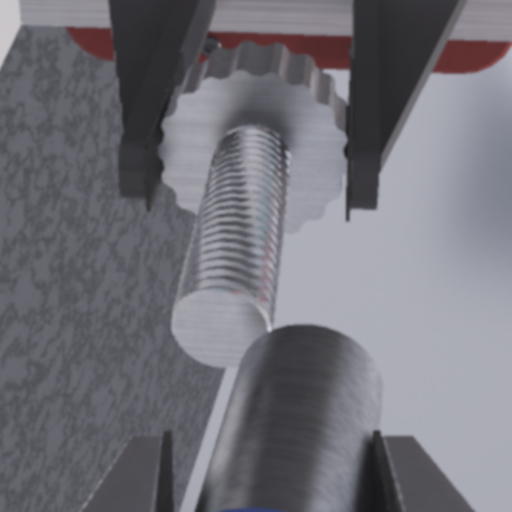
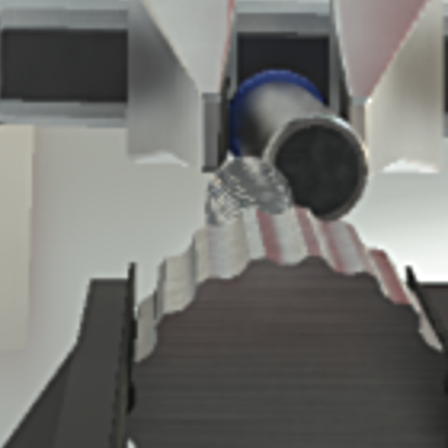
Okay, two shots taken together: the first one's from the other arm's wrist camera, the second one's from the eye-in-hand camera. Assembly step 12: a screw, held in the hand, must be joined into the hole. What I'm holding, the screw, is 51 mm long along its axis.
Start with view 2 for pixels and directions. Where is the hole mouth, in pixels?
[316, 170]
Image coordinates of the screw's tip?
[247, 197]
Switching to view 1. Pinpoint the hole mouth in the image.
[309, 384]
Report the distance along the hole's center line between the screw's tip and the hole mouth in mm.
5.0 mm
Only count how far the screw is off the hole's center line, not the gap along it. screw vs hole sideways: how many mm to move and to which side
11.2 mm, right
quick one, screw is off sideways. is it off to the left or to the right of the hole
to the left
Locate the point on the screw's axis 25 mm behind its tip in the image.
[242, 213]
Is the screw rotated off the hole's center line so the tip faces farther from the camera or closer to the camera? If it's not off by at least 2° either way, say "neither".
Farther
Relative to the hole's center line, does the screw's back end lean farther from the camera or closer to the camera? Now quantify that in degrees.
4.1° closer
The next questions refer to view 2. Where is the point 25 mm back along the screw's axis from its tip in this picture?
[263, 281]
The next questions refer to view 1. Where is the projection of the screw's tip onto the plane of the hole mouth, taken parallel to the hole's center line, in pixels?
[211, 355]
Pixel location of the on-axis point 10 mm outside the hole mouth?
[320, 333]
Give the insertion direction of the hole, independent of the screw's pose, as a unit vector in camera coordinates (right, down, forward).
[-0.18, 0.39, -0.90]
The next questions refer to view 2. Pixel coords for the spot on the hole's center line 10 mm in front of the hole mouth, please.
[333, 189]
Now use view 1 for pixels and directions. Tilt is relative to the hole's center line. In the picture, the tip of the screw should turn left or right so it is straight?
left
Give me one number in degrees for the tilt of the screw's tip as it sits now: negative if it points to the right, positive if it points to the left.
-5.6°
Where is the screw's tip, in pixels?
[220, 330]
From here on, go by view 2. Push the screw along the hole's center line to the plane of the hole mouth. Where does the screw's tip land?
[241, 187]
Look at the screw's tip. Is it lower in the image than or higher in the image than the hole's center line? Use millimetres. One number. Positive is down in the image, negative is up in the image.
2.1
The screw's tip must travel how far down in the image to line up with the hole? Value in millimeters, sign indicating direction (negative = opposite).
-2.1
